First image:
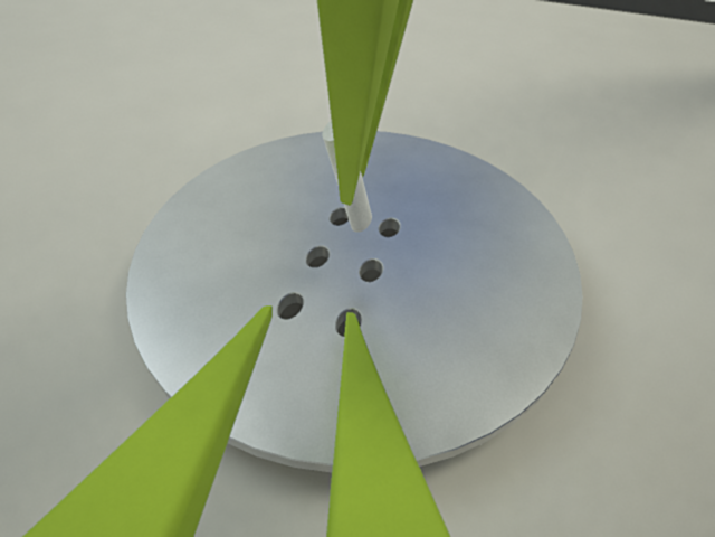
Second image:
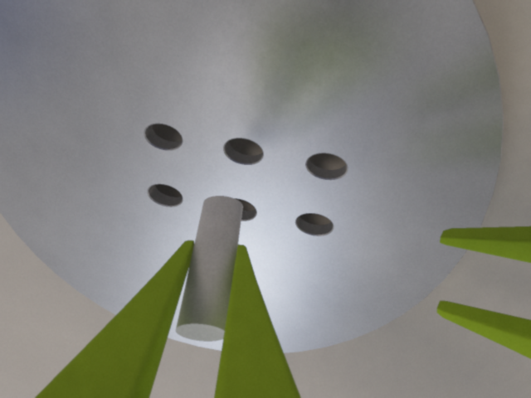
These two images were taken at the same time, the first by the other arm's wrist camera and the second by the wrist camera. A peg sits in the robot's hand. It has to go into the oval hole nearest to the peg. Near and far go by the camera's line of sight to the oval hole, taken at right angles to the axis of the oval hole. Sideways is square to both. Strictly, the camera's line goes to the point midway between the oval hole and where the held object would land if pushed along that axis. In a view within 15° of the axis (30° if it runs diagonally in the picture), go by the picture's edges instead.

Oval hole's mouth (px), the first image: [371, 270]
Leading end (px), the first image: [361, 220]
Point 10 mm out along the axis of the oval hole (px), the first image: [372, 254]
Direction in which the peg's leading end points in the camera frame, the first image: [0.20, 0.60, 0.78]
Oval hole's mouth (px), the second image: [243, 151]
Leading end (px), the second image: [223, 205]
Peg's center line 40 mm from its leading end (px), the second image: [204, 316]
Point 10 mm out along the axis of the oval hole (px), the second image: [236, 164]
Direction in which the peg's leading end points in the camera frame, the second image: [0.05, -0.69, 0.72]
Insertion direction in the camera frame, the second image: [0.19, -0.54, 0.82]
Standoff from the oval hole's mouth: 28.2 mm
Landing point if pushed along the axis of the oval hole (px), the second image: [243, 163]
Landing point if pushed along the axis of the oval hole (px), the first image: [360, 267]
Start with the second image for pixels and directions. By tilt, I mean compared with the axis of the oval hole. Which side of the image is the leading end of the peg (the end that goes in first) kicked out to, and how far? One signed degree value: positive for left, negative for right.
11°
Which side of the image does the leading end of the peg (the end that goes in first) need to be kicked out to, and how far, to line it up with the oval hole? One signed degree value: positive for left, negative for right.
-11°
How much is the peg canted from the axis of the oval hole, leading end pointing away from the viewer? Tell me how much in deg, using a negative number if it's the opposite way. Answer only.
-7
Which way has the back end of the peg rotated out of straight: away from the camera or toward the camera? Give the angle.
Away from the camera, 7°
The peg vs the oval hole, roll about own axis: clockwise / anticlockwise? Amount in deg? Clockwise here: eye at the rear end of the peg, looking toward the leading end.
0 deg
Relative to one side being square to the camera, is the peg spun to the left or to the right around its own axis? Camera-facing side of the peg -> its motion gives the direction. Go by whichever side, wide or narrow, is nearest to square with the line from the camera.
Left
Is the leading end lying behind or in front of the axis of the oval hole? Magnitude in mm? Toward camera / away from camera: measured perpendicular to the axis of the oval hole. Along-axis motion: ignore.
Behind, 4.7 mm
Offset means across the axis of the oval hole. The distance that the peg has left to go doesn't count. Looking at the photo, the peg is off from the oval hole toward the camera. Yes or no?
No
